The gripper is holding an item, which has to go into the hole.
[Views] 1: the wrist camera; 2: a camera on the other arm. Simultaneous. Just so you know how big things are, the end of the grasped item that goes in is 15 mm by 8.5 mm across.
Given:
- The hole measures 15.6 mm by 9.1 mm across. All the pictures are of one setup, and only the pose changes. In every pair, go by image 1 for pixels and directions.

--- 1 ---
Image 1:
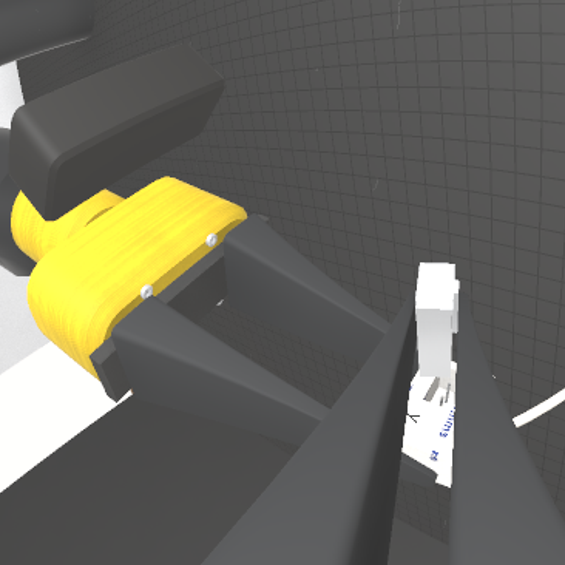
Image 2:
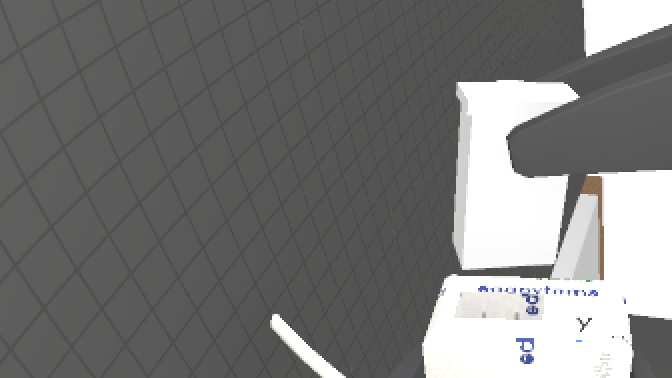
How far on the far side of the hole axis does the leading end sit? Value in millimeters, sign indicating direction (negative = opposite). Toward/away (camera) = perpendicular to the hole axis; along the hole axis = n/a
0.1

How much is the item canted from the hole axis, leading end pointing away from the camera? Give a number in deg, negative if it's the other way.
5

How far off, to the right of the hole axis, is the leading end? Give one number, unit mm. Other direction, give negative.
-4.3

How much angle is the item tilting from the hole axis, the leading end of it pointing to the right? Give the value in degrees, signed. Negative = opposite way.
5

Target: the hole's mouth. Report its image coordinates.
(446, 386)

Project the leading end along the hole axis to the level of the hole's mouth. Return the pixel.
(432, 384)

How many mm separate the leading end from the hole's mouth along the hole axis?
12.4 mm

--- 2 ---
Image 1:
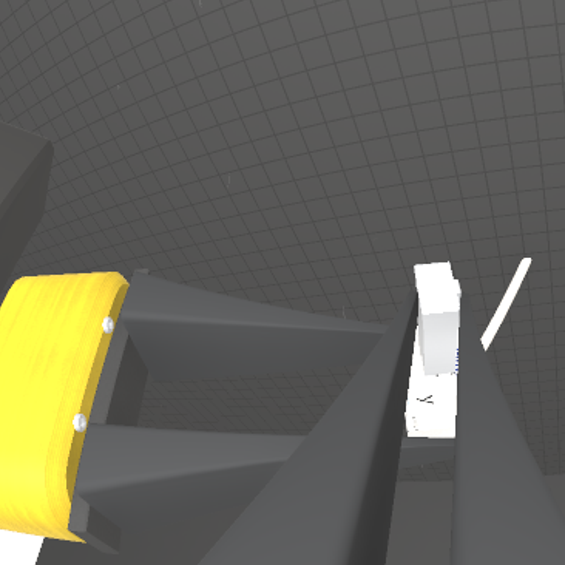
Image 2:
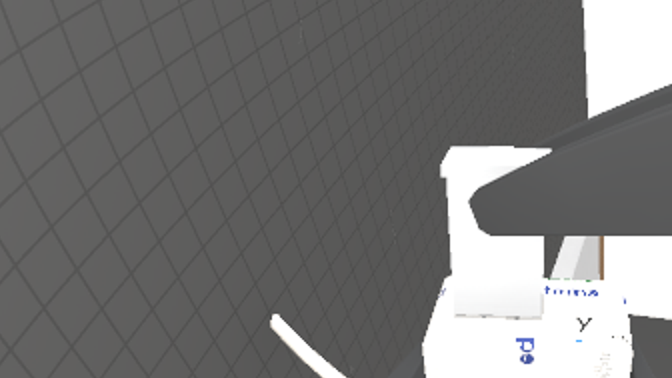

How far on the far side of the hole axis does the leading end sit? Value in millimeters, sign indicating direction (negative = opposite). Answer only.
0.1

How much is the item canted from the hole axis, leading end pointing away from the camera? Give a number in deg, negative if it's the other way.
0

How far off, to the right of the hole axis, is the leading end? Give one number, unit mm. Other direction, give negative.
0.1

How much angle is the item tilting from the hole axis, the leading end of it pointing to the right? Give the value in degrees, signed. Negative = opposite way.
0

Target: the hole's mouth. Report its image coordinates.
(435, 353)

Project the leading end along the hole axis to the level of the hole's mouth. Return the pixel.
(436, 353)

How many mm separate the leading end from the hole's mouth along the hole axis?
0.2 mm

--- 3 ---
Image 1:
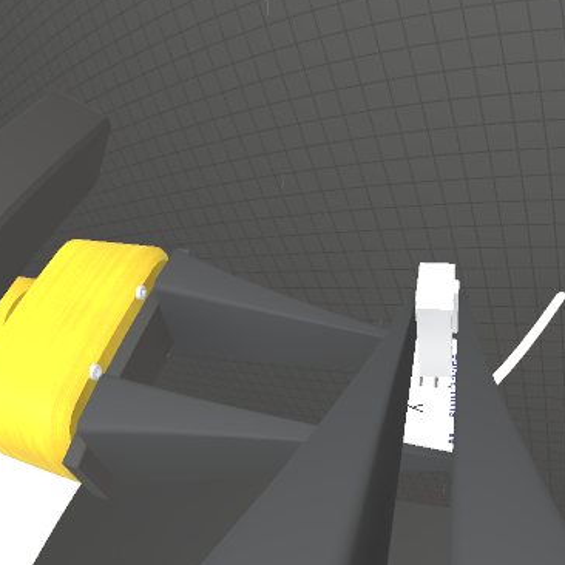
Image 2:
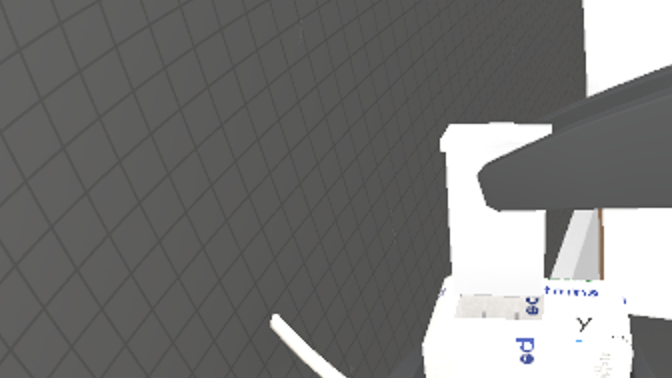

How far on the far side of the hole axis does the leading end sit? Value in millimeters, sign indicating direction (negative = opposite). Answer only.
0.0

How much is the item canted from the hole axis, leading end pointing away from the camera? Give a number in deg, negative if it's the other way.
0

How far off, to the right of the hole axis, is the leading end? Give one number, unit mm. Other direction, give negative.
0.0

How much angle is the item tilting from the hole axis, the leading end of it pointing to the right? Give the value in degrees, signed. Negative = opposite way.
0

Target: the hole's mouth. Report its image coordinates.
(436, 365)

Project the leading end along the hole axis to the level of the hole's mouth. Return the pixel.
(436, 365)

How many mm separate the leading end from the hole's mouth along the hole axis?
4.2 mm

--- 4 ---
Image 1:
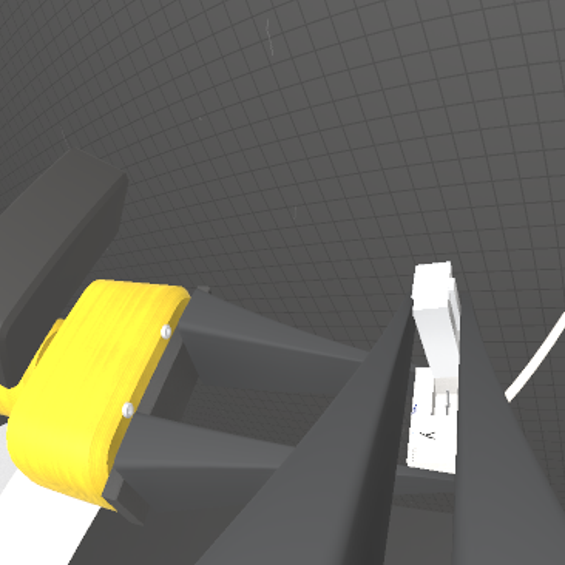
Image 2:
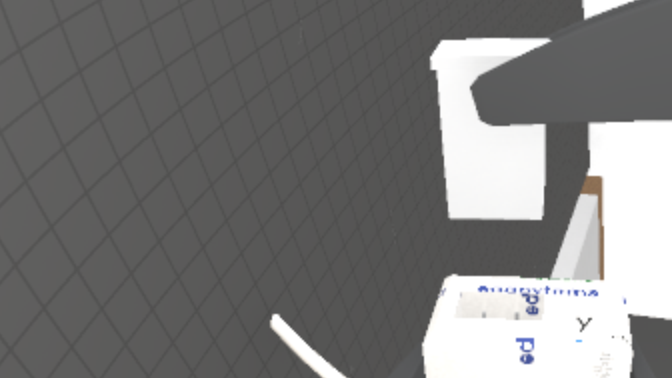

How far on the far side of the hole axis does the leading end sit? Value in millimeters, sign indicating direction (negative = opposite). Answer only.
0.2

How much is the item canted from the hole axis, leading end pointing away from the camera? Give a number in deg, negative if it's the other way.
-1

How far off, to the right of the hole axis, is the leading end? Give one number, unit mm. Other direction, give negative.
1.6

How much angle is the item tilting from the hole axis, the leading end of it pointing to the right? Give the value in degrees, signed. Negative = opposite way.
8

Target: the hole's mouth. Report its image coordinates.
(446, 394)

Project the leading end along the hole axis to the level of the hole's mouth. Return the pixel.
(452, 394)

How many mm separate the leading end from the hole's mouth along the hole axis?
18.3 mm

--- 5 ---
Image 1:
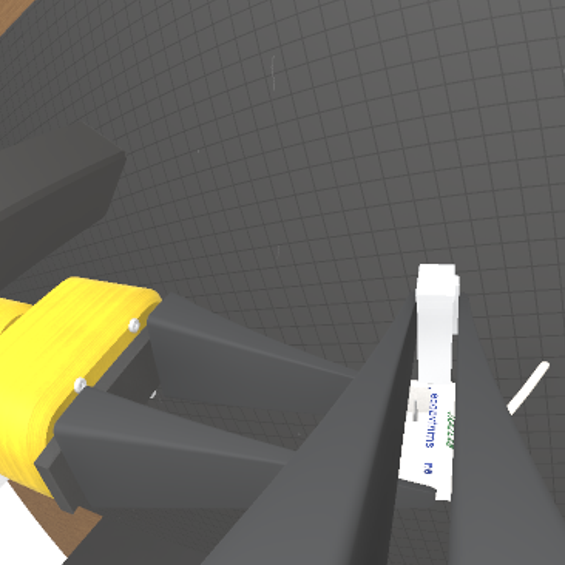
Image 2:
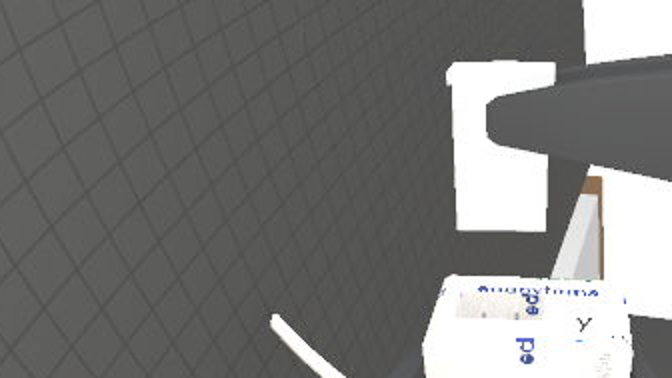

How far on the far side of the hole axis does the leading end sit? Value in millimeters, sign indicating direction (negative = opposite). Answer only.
-0.6

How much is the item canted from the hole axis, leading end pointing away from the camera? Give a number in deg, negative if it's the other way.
0

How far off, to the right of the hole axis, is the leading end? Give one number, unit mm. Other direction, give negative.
6.0

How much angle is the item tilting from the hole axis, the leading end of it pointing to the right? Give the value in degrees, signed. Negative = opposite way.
0

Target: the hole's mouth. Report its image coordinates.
(414, 403)

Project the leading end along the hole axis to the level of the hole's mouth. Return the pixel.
(435, 404)

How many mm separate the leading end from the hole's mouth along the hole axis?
13.6 mm
